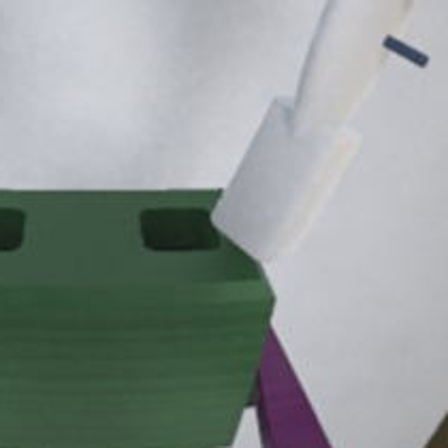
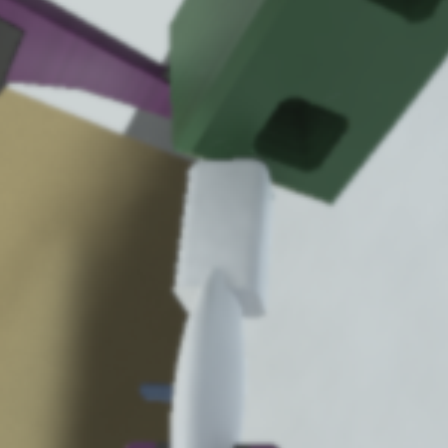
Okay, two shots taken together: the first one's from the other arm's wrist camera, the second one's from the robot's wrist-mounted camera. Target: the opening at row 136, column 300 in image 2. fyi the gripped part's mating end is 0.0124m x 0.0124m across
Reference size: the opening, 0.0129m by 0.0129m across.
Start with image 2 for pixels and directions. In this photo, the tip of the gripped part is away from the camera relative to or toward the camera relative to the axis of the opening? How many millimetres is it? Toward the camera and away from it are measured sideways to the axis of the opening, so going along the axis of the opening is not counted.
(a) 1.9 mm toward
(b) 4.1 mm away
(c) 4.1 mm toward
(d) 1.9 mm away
b

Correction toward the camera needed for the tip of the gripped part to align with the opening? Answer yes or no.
Yes

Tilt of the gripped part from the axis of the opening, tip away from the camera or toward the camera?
Toward

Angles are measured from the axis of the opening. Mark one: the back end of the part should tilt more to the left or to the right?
right
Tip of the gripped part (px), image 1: (252, 235)
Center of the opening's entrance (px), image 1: (179, 227)
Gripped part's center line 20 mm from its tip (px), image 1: (315, 125)
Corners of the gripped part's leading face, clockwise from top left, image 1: (206, 218), (244, 209), (296, 250), (262, 265)
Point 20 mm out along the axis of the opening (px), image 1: (189, 117)
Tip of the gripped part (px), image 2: (233, 179)
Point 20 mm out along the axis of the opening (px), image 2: (321, 223)
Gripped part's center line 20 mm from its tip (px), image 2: (222, 294)
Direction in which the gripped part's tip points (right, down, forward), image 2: [0.09, -0.83, 0.55]
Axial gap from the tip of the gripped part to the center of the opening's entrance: 2.7 mm
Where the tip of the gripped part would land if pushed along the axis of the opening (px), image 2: (232, 168)
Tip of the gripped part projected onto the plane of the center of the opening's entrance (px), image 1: (250, 249)
